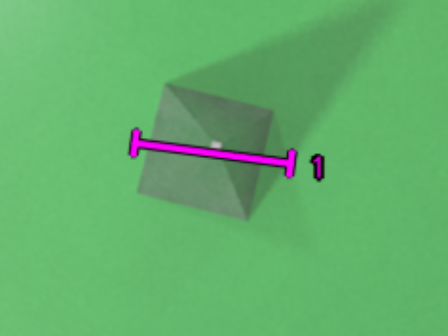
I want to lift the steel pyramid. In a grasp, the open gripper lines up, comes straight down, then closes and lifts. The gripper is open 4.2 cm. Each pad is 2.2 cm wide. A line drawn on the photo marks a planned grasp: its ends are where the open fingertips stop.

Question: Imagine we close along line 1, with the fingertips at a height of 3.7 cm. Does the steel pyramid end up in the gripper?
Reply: Yes.
